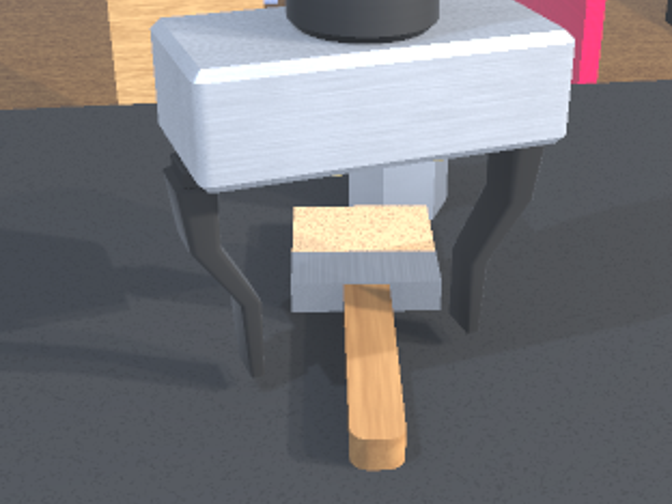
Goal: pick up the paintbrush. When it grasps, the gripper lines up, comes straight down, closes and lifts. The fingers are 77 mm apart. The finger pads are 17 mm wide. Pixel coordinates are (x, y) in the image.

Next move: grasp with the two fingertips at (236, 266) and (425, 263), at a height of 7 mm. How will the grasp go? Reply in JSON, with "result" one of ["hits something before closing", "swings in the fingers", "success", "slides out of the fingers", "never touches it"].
{"result": "hits something before closing"}
